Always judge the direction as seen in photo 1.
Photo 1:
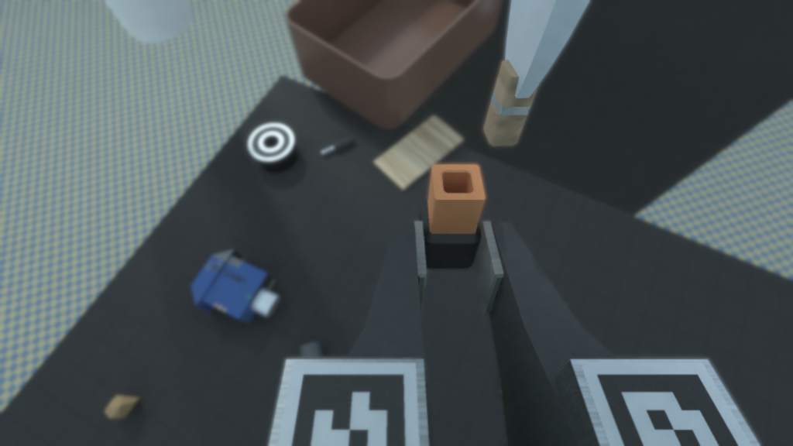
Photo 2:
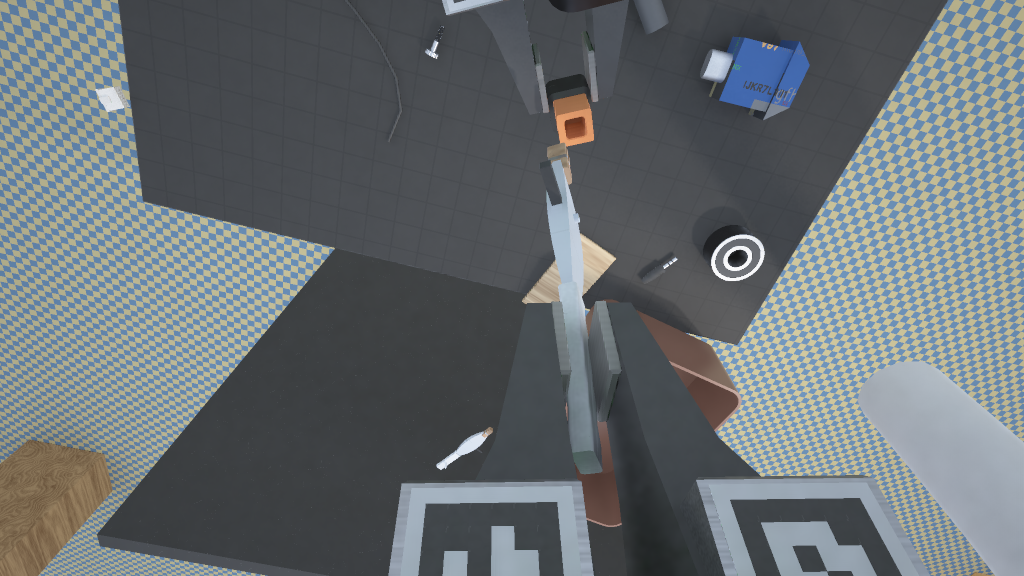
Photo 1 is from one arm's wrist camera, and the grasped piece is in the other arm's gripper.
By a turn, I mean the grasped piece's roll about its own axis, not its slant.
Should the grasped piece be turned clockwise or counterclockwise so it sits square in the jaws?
clockwise
